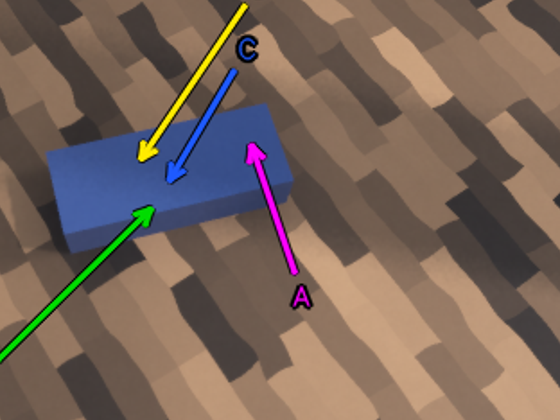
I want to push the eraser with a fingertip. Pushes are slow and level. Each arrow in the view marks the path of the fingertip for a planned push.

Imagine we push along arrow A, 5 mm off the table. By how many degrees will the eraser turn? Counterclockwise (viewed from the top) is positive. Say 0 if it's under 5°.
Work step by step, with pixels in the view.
The push goes from (294, 272) to (251, 145).
In the view, it goes mostly up.
The center of mass is at (169, 178).
The push's line passes right of the center of mass.
Pushing up, right of the center of mass, turns it counterclockwise.
Answer: 35
